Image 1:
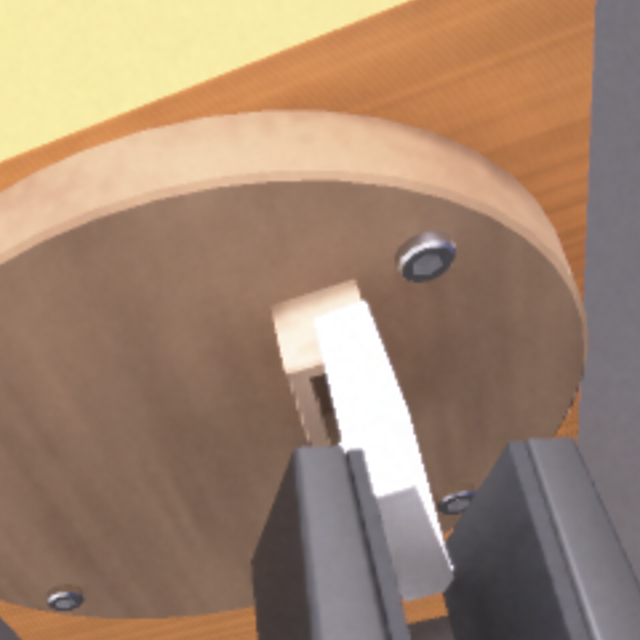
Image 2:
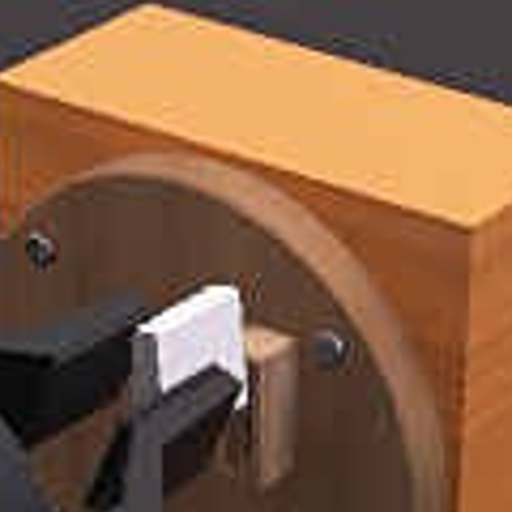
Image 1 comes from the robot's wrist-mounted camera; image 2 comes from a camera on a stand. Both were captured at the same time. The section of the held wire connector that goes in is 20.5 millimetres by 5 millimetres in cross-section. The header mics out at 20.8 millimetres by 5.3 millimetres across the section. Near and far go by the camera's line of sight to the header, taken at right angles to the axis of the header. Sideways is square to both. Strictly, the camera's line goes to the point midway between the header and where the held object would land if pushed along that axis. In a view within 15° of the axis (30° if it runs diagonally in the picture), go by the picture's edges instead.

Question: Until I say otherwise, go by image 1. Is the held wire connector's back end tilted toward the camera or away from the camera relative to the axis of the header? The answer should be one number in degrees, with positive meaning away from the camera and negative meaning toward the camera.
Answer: -1
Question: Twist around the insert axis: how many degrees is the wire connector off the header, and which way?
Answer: 6°, counterclockwise
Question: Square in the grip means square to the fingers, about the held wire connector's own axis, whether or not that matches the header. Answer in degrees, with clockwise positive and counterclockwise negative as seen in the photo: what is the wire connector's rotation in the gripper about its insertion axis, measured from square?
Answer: -29°
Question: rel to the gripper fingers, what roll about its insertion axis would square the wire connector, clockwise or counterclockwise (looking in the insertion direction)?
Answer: clockwise
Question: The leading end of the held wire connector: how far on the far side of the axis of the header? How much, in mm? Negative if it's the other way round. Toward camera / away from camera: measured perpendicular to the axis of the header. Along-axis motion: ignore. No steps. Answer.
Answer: -18.2
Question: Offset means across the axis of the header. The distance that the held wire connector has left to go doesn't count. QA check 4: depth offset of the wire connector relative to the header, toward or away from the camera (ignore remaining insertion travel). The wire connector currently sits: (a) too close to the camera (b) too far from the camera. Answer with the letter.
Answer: a
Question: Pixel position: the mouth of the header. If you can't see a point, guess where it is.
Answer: (344, 420)
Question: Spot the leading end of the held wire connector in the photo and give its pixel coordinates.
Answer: (363, 366)
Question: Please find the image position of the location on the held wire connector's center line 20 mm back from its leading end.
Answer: (403, 523)
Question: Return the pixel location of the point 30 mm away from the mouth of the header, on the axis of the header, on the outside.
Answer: (398, 637)
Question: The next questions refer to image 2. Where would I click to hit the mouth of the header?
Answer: (239, 418)
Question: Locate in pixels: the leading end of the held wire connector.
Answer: (232, 343)
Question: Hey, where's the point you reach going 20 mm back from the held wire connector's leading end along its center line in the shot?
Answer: (159, 386)
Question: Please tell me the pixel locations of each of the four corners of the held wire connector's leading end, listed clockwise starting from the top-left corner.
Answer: (216, 284), (240, 289), (248, 401), (224, 396)
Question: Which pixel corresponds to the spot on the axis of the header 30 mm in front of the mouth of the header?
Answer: (133, 487)
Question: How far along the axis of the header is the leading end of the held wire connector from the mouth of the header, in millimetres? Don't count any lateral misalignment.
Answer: 6.4 mm
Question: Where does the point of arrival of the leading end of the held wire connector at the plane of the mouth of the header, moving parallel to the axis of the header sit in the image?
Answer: (254, 329)
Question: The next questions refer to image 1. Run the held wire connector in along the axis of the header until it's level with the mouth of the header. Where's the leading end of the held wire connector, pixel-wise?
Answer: (351, 320)
